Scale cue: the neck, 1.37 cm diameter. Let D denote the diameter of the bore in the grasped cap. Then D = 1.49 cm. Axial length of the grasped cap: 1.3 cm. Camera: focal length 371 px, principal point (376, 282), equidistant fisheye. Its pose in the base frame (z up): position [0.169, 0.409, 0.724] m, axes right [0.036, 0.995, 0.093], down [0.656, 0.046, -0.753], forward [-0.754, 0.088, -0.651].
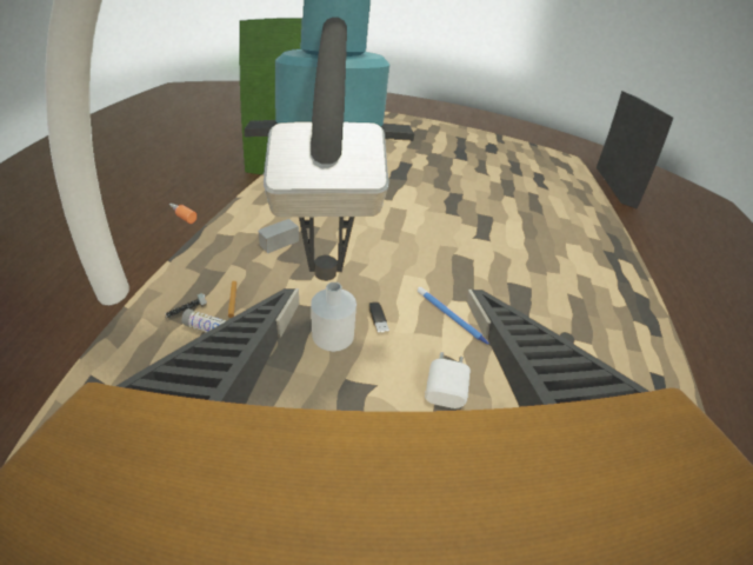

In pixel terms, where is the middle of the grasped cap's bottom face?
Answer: (325, 274)
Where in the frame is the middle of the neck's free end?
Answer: (333, 286)
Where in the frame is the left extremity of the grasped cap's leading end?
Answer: (314, 273)
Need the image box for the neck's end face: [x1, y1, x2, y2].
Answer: [326, 281, 341, 291]
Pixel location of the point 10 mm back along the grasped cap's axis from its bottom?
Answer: (325, 264)
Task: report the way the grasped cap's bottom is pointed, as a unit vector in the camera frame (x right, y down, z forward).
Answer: [-0.12, 0.76, 0.63]
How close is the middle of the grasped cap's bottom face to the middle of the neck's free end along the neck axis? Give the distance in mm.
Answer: 14.8 mm
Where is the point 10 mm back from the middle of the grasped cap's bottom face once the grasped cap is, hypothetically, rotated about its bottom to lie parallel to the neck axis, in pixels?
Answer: (325, 264)
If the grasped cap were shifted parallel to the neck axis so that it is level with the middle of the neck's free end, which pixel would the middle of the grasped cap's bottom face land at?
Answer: (325, 287)
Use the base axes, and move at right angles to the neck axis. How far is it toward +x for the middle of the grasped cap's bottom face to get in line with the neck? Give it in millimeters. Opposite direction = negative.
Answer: -1.2
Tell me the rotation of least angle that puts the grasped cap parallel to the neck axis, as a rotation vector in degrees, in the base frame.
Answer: [2, 1, 0]
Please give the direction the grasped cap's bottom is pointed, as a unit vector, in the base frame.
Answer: [0.02, -0.03, -1.00]
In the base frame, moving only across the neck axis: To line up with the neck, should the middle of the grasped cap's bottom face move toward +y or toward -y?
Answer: +y
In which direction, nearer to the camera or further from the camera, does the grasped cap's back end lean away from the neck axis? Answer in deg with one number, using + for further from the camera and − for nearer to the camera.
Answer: +1
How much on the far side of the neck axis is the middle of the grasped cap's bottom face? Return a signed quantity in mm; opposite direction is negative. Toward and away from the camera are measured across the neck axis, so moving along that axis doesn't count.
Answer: -0.8
